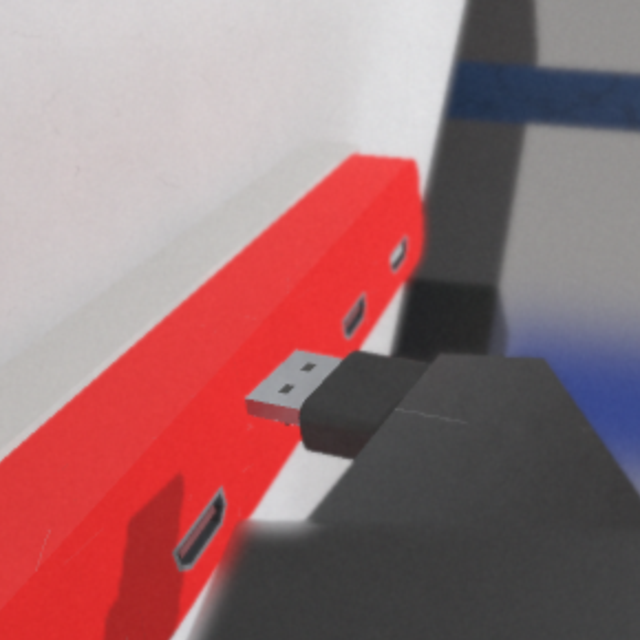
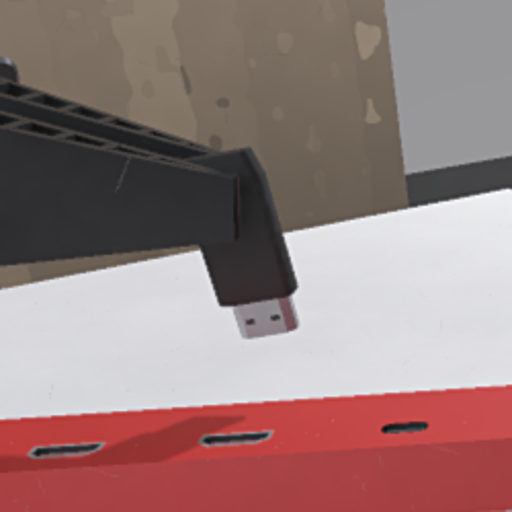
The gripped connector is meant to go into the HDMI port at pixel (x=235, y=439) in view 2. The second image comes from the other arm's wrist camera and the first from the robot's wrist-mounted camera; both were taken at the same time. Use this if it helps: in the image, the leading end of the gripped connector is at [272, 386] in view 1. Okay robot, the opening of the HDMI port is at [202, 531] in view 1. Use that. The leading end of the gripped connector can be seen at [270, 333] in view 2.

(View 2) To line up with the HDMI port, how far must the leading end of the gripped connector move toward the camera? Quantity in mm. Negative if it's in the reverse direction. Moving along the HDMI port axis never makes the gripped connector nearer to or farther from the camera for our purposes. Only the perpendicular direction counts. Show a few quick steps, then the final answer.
View 2: tip at [270, 333], HDMI port at [235, 439]
View 1: tip at [272, 386], HDMI port at [202, 531]
Let g be the gap along the axis, d the offset away from view 2's camera, and s the offset to the right in view 2
s ≈ 12.2 mm
In view 2 it looks 23.4 mm out along the axis: 0.93 g + 0.38 d - 0.01 s = 23.4
In view 1 it looks 5.2 mm out along the axis: 0.89 g - 0.42 d + 0.2 s = 5.2
Solving: g = 15.0 mm, d = 25.2 mm
Answer: 25.2

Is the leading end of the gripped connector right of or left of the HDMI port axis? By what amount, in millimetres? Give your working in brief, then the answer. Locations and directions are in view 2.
Tip at [270, 333], HDMI port at [235, 439]
Gap along the axis ≈ 15.1 mm
Pushed straight in, it lands at [281, 391]
Its miss has a component of 54.2 px right
Scale that way ≈ 4.43 px/mm
Offset = 54.2 / 4.43 = 12.2 mm
Answer: Right, 12.2 mm

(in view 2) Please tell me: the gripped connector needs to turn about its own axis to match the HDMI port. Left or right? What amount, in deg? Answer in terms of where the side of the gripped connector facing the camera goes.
Right, 1 deg

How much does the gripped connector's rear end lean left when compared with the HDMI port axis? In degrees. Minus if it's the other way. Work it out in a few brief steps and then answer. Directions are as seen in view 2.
Tip at [270, 333]
30 mm back along its center line: [232, 211]
If it were straight, that would be at [247, 208]
The difference has a component of 14.9 px left
At about 4.53 px/mm, that's 14.9 / 4.53 = 3.3 mm
Its rear end leans asin(3.3 / 30) = 6° that way, so its tip points right
Answer: 6
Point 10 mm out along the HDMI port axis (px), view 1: [261, 539]
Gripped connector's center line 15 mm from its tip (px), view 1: [369, 405]
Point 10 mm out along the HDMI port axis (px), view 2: [226, 397]
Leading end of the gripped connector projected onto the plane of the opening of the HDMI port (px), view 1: [173, 374]

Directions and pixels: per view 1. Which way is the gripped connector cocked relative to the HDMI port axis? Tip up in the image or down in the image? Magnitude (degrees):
Up, 5 deg

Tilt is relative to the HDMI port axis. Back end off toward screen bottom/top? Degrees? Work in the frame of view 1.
Toward screen bottom, 5°
